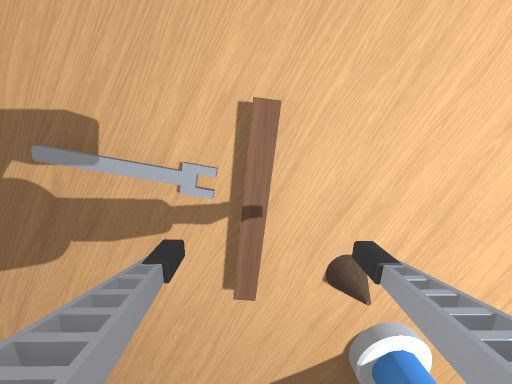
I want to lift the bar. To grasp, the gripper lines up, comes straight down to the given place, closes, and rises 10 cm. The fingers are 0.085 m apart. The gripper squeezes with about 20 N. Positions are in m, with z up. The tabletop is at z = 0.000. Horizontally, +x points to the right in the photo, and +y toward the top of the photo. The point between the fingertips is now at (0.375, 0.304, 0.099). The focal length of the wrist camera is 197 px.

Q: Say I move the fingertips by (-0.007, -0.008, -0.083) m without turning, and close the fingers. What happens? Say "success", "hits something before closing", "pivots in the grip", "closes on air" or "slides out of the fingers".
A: success

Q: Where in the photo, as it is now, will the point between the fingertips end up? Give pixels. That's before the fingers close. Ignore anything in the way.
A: (253, 209)
